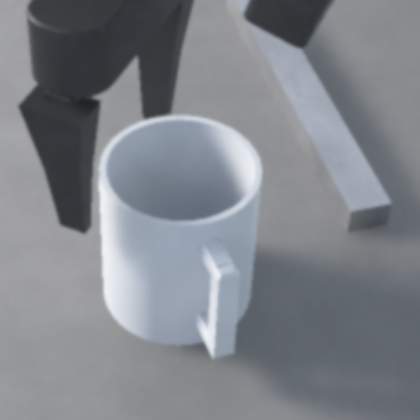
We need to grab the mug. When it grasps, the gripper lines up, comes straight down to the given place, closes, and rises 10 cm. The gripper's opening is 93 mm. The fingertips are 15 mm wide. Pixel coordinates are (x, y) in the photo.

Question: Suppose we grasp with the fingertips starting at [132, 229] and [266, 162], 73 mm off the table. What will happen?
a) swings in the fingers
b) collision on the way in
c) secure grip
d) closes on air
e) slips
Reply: b
